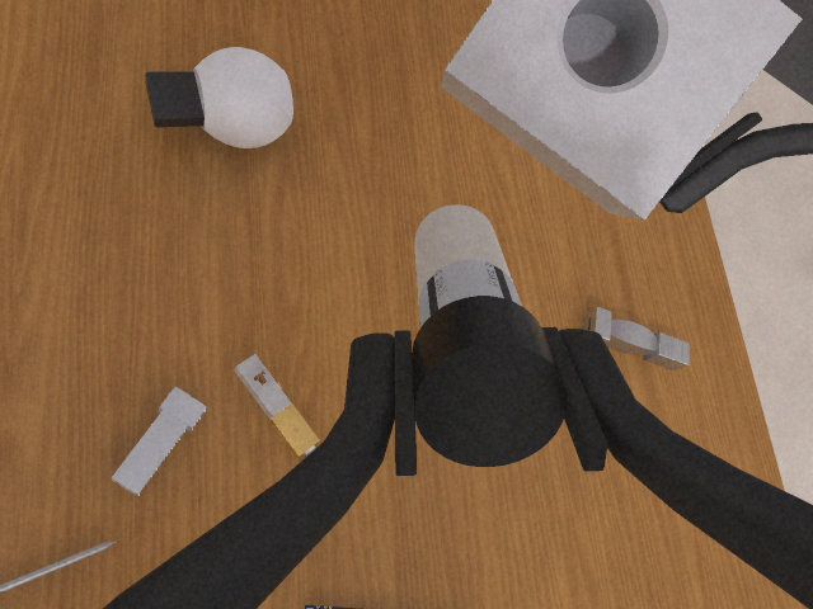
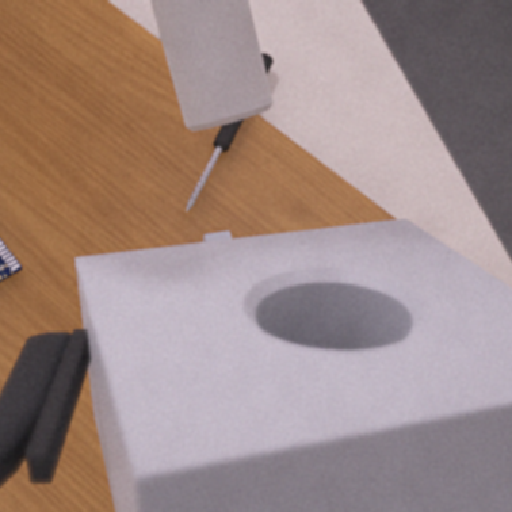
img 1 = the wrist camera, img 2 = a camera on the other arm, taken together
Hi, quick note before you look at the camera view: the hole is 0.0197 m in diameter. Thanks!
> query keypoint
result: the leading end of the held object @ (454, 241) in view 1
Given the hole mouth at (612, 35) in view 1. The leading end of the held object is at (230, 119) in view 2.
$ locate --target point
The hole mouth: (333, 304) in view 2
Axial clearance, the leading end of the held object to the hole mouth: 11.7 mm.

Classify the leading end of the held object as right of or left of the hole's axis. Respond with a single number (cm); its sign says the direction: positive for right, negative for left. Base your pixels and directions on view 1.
-3.2
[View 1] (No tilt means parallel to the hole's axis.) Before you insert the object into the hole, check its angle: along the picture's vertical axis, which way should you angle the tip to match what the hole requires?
Down
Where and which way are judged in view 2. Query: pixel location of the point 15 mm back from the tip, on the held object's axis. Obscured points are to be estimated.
(207, 32)
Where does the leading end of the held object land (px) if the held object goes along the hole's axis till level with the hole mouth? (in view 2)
(231, 183)
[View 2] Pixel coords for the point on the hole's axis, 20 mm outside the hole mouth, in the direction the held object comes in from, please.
(344, 143)
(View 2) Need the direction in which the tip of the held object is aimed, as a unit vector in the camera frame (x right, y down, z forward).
[0.26, 0.91, 0.33]
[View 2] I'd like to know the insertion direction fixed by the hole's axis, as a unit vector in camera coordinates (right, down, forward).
[0.01, 0.88, 0.48]
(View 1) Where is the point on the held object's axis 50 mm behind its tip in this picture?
(485, 384)
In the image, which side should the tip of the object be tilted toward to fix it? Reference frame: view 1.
Right
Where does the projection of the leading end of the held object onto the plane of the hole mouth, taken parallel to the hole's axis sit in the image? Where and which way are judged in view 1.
(451, 236)
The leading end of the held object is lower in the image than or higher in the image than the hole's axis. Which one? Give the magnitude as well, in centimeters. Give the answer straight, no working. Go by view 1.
lower, 4.1 cm
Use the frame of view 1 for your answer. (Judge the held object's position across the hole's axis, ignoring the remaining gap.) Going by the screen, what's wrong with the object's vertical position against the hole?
It's low
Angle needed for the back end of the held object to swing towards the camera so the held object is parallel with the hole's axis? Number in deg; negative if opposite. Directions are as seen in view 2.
8
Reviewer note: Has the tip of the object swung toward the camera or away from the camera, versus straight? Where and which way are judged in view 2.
The tip has swung 8° toward the camera.
